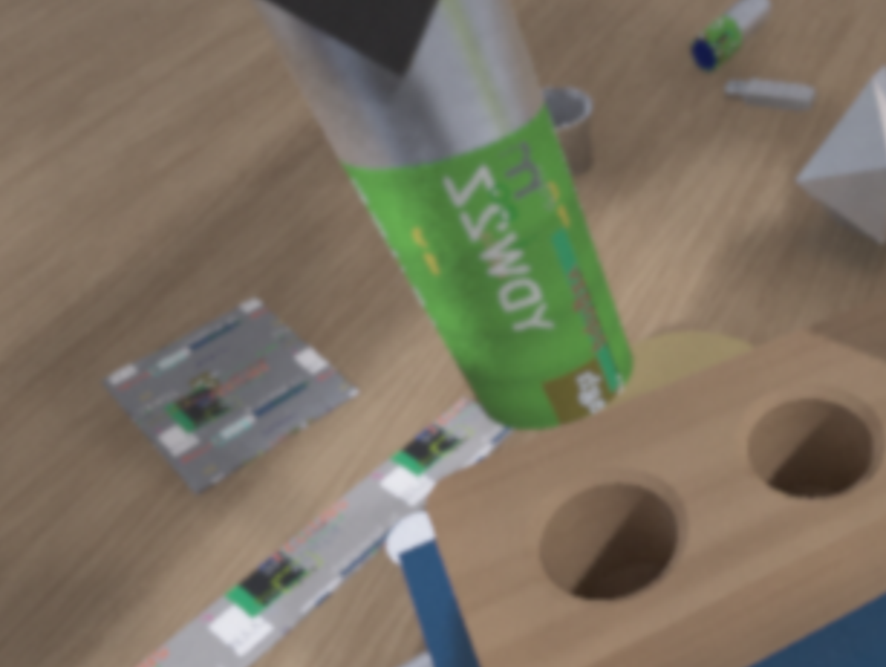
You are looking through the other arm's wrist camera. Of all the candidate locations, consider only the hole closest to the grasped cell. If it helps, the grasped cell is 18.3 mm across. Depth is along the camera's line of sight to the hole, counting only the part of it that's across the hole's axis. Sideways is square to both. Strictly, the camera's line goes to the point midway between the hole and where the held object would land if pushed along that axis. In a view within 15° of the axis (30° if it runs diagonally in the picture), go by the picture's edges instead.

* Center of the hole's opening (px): (606, 532)
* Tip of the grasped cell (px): (558, 381)
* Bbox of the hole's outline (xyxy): [536, 476, 676, 594]
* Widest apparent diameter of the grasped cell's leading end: 159 px
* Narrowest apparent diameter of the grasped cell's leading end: 86 px
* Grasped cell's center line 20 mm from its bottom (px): (484, 215)
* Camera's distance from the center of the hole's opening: 11.1 cm
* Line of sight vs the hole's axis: 35°
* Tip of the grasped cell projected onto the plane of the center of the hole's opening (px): (610, 514)
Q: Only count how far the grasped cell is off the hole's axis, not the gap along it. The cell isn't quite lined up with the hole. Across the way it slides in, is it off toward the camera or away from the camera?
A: away
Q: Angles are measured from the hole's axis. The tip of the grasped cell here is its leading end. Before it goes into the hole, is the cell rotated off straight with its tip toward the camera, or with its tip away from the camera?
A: It's rotated with its tip toward the camera.
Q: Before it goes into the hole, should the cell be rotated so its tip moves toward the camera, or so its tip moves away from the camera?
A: It should be rotated so its tip moves away from the camera.
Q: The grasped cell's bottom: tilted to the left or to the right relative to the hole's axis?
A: Right
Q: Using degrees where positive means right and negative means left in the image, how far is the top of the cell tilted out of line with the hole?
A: -2°
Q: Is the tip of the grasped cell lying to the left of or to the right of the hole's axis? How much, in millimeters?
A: Right, 1.6 mm
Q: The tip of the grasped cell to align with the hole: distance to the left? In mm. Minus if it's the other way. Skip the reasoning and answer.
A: 1.6
